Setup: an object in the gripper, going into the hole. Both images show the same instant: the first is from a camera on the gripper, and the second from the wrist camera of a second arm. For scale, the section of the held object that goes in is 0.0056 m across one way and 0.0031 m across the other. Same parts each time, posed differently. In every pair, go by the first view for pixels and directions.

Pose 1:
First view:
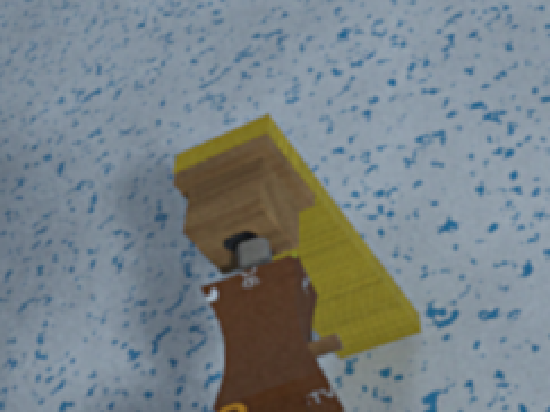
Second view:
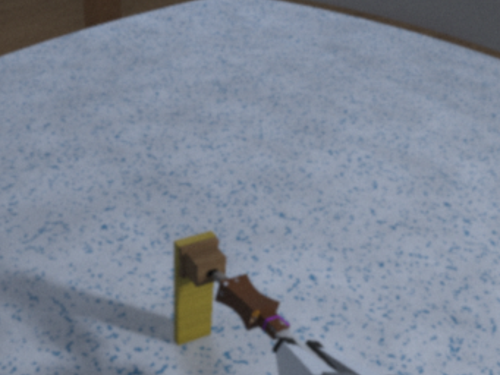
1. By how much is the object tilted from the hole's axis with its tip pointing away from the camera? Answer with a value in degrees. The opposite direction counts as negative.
+3

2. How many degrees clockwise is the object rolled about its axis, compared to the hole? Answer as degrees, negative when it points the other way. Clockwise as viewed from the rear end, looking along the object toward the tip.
+11

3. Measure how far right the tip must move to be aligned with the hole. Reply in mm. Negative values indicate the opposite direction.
-2.0
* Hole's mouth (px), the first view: x=240, y=241
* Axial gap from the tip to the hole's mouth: 1.0 mm

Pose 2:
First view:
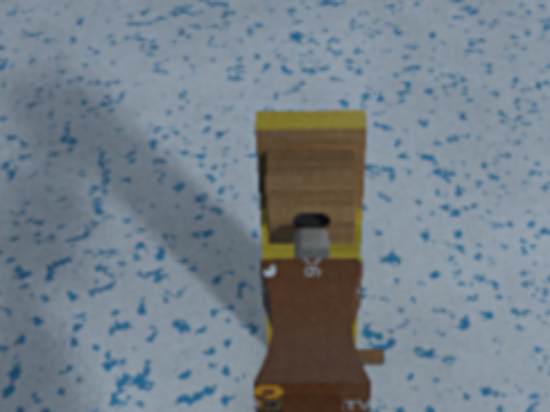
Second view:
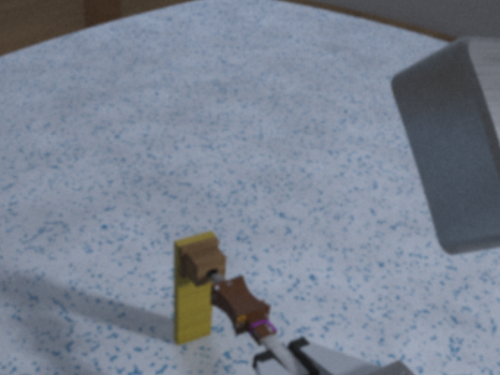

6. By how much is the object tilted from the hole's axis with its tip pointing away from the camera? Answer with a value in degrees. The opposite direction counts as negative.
0

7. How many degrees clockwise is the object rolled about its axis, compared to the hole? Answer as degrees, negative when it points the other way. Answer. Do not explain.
0

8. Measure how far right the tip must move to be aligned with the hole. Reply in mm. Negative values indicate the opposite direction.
0.0
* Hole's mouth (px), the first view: x=311, y=220
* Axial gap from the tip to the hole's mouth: 3.1 mm

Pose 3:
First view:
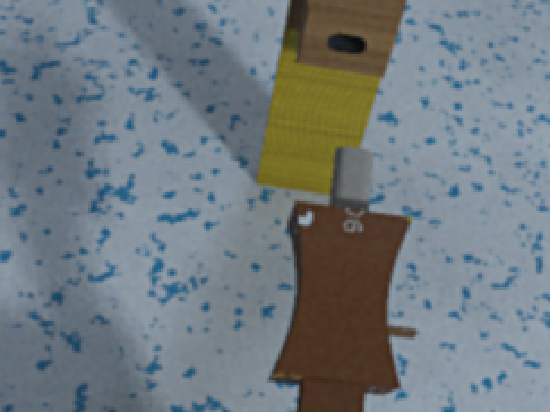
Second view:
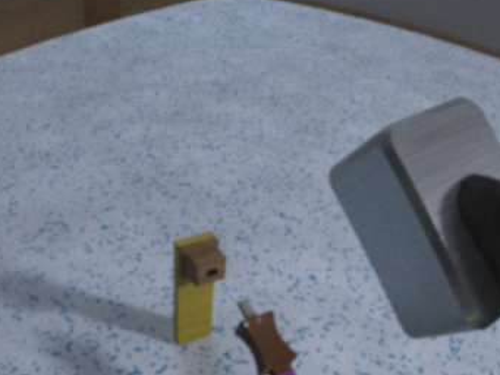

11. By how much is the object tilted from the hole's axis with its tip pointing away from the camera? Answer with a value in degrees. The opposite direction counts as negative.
-21

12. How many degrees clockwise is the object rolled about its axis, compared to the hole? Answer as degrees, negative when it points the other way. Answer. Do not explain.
0

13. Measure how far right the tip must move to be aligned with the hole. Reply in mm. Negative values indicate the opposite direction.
-1.9
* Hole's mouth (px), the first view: x=347, y=44
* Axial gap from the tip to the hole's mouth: 23.2 mm

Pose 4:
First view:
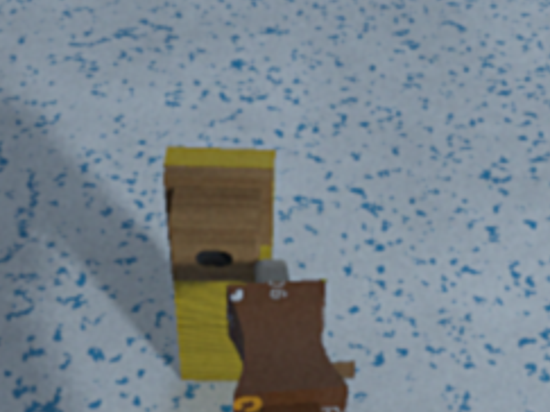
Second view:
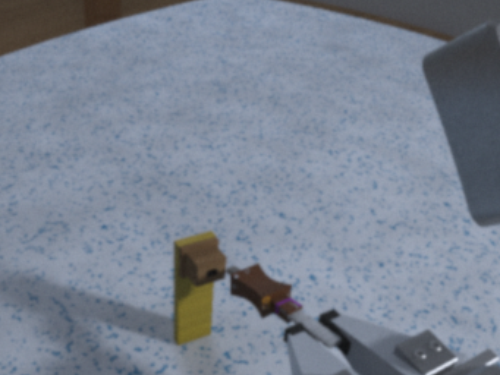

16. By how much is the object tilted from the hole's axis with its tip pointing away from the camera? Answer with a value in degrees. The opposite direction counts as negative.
+7

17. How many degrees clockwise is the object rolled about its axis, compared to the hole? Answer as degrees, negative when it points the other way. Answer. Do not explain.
-1

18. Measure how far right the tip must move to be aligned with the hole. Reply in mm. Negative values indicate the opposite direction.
-9.5
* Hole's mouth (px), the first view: x=214, y=258
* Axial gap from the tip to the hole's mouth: 0.5 mm
